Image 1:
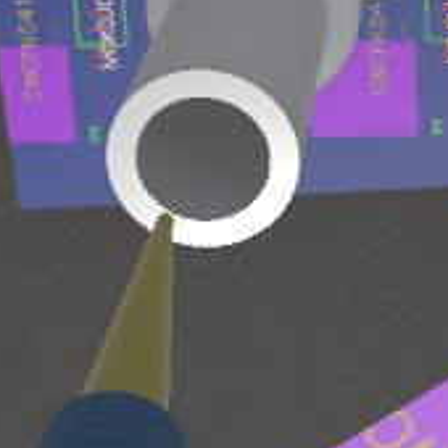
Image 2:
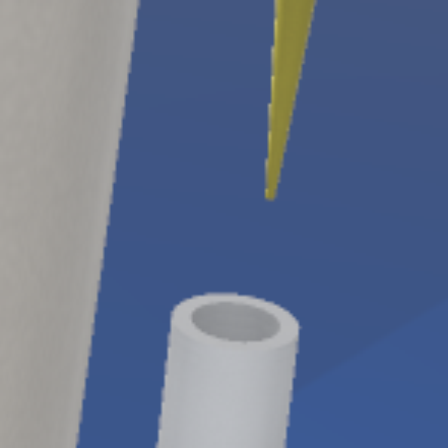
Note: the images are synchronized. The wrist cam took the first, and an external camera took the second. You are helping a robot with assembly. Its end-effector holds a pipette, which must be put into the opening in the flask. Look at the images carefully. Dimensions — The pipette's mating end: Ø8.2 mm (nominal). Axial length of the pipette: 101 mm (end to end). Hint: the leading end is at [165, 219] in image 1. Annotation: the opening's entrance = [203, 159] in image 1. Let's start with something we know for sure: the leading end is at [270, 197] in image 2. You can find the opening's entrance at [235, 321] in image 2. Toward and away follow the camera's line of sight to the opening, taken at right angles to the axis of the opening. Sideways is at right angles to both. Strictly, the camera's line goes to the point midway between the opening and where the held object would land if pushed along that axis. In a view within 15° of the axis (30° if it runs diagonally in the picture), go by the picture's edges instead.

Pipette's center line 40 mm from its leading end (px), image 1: [127, 393]
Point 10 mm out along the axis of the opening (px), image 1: [191, 195]
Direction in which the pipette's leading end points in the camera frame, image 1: [-0.12, -0.24, 0.96]
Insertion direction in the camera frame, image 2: [-0.10, 0.95, 0.31]
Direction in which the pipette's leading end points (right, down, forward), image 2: [-0.10, 0.91, 0.41]
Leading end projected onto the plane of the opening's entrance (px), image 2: [254, 330]
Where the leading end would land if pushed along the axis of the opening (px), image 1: [198, 127]

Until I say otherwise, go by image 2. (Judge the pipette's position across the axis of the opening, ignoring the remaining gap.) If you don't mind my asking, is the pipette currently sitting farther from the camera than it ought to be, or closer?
closer

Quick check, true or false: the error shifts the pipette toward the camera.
True

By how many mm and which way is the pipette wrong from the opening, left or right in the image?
3.4 mm right

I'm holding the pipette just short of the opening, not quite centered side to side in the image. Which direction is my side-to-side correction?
Leftward.

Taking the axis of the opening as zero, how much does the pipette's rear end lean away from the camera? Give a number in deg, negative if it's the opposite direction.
-6

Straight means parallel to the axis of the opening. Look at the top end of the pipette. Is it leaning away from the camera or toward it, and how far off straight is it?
Toward the camera, 6 degrees

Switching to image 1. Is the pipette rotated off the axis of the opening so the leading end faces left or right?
Left

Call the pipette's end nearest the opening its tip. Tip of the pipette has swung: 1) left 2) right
1
